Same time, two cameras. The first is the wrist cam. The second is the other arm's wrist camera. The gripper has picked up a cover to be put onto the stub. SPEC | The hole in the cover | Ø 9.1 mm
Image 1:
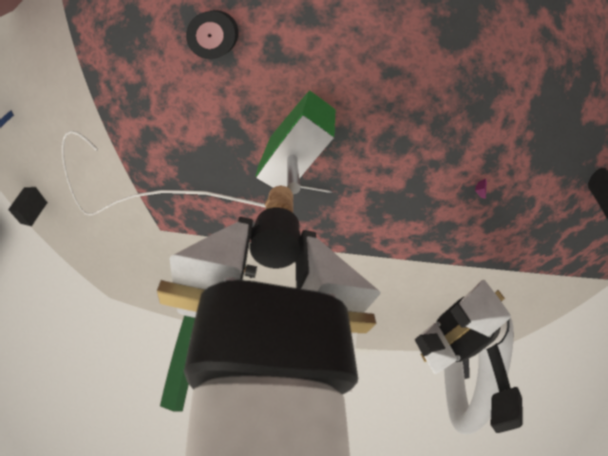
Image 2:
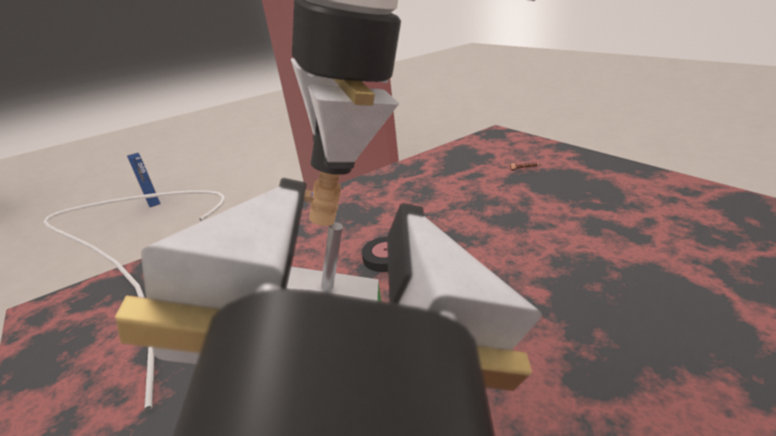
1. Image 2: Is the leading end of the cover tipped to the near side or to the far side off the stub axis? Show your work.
If it were straight, the cover would be seen about 59° from end-on
It's seen about 63° from end-on
Its back end leans 63 - 59 = 4° to the far side, so its leading end points to the near side
Answer: near side

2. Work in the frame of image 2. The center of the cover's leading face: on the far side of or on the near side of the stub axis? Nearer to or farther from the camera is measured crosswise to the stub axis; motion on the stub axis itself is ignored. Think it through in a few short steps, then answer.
Image 2: leading end at (321, 219), stub at (335, 226)
Image 1: leading end at (280, 196), stub at (293, 188)
Let g be the gap along the axis, d the offset away from image 2's camera, and s the offset to the right in image 2
s ≈ -9.0 mm
In image 2 it looks 2.7 mm out along the axis: 0.85 g + 0.53 d + 0.01 s = 2.7
In image 1 it looks -8.4 mm across the axis (right is positive): -0.82 d + 0.57 s = -8.4
Solving: g = 0.8 mm, d = 4.0 mm
Answer: far side

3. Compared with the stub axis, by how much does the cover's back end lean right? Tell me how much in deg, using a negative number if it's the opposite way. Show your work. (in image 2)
Leading end at (321, 219)
30 mm back along its center line: (329, 175)
If it were straight, that would be at (327, 176)
The difference has a component of 2.1 px right
At about 1.71 px/mm, that's 2.1 / 1.71 = 1.2 mm
Its back end leans asin(1.2 / 30) = 2° that way, so its leading end points left
Answer: 2
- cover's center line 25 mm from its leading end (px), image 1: (278, 216)
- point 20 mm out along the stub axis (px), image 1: (294, 205)
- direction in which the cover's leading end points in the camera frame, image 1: [0.00, -0.60, 0.80]
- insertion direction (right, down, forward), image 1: [-0.03, -0.65, 0.76]
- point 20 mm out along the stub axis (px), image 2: (339, 197)
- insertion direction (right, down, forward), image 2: [-0.18, 0.85, 0.49]
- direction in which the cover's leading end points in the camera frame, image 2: [-0.22, 0.88, 0.43]
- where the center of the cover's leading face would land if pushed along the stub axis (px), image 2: (321, 220)
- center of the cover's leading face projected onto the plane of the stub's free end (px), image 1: (280, 195)
